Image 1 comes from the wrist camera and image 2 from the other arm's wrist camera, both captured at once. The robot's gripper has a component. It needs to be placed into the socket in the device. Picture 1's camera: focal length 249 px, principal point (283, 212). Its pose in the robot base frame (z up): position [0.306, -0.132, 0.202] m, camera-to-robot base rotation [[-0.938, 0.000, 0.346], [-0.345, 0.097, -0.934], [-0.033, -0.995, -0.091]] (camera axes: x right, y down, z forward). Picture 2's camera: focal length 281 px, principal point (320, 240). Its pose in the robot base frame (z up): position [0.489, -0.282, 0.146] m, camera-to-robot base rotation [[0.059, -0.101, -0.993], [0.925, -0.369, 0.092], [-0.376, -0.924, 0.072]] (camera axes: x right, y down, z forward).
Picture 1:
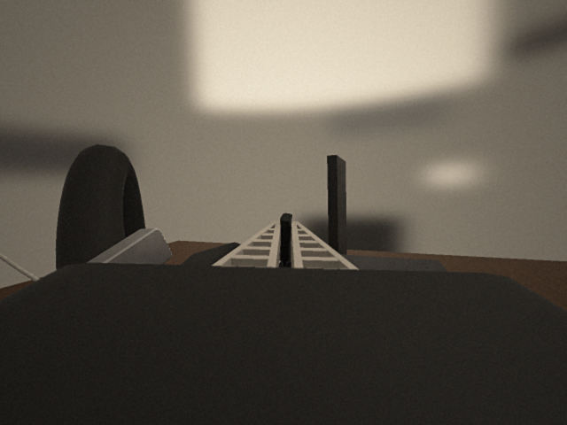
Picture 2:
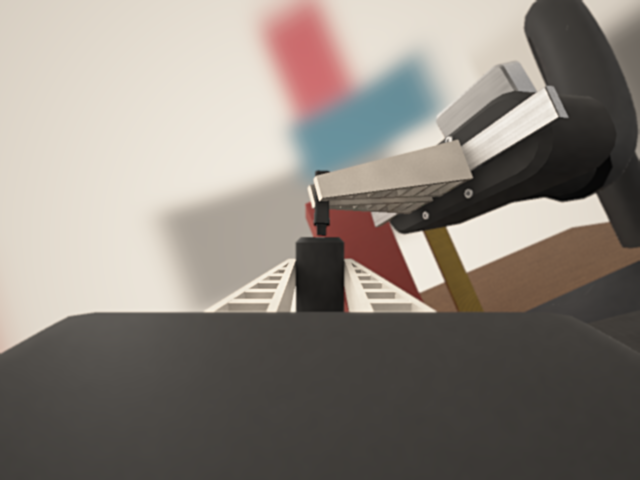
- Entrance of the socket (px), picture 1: (287, 266)
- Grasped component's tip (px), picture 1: (285, 263)
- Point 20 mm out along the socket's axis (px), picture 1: (278, 237)
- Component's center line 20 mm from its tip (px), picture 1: (285, 237)
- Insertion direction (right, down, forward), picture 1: [0.27, 0.88, 0.39]
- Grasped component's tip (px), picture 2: (321, 235)
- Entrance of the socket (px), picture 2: (323, 237)
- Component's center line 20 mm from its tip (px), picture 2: (322, 197)
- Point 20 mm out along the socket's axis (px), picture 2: (323, 195)
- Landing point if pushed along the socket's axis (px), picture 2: (321, 237)
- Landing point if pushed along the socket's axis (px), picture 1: (285, 265)
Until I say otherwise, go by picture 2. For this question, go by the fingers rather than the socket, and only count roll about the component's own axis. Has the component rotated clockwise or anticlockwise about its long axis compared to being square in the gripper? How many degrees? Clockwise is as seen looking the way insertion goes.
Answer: Can't tell exactly from this view: probably between 33.0° clockwise and 1.0° clockwise. I'd look again from closer, or from another side.
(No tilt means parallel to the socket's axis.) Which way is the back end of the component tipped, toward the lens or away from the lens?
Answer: Away from the lens
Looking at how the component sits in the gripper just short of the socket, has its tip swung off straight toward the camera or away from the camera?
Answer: Its tip has swung 18.0° toward the camera.
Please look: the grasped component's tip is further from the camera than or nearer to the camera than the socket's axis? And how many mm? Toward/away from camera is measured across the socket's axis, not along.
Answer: 2 mm nearer
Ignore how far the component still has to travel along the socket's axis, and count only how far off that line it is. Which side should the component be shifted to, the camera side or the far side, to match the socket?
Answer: The far side, 2 mm.
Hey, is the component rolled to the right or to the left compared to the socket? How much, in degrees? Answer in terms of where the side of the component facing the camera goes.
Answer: Hard to tell from this view: probably between 8.0° left and 24.0° right. A closer look or another angle would help.
